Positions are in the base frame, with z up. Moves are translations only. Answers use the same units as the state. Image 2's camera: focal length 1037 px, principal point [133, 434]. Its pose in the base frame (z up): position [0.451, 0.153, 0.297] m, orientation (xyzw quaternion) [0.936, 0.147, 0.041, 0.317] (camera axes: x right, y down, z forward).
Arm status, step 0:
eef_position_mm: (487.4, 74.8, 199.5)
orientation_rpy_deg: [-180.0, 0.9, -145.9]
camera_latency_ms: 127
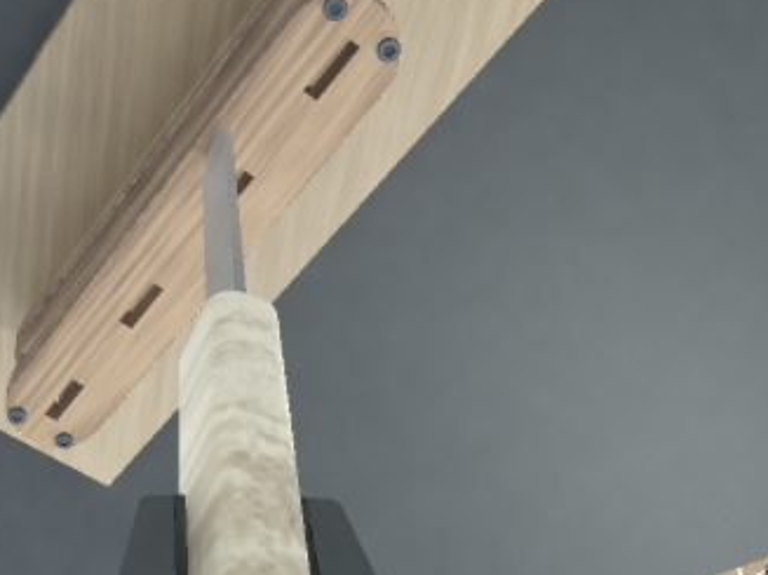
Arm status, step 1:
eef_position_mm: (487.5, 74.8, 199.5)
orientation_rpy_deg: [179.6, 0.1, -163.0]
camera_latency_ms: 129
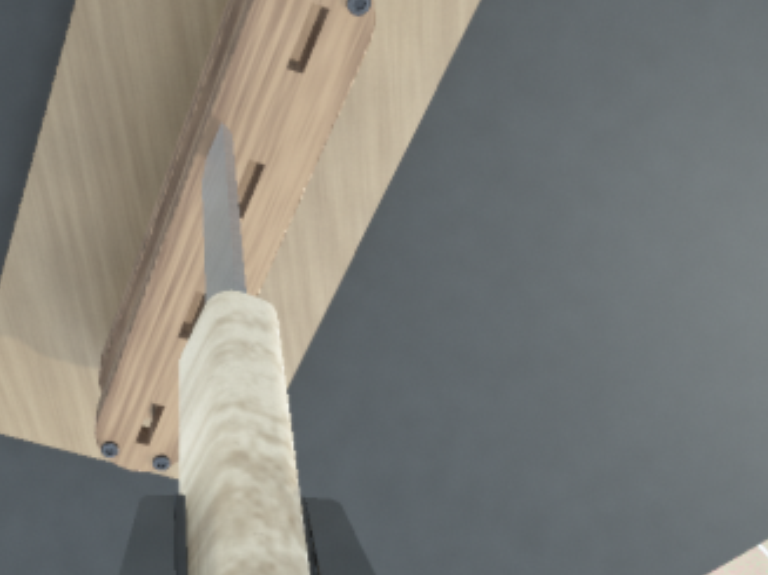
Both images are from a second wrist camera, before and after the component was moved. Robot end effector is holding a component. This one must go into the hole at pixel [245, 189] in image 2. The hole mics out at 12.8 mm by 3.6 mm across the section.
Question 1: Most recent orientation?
[179.6, 0.1, -163.0]
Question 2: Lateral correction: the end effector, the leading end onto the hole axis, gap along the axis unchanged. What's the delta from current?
(9.7, -8.1, 0.0)
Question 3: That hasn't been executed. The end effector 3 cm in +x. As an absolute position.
(517.5, 74.8, 199.5)
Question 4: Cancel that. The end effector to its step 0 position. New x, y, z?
(487.4, 74.8, 199.5)
